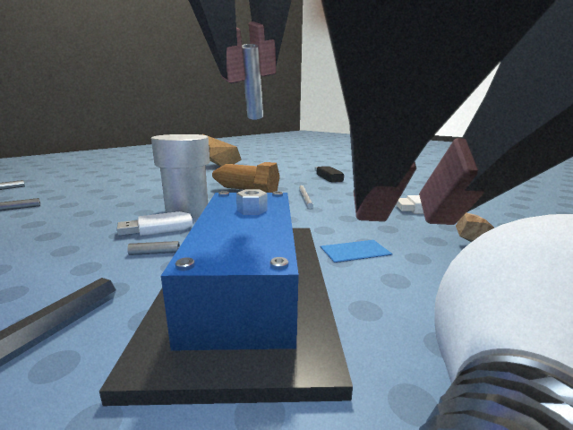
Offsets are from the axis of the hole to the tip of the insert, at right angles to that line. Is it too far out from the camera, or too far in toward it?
Too far in toward the camera, 4.8 mm.

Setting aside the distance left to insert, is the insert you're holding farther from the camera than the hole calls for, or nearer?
Nearer

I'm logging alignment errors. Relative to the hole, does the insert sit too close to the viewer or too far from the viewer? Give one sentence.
It sits too close to the viewer.

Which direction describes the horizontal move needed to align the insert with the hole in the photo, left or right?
Left

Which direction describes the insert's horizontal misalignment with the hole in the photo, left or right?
Right

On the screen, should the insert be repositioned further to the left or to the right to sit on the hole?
It should be repositioned further to the left.

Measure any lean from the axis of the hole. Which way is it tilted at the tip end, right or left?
right

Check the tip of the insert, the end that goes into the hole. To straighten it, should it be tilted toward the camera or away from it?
Toward the camera

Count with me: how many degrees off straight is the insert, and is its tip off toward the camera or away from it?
21 degrees, away from the camera.

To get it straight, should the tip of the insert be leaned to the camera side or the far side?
Lean it 21° to the camera side.
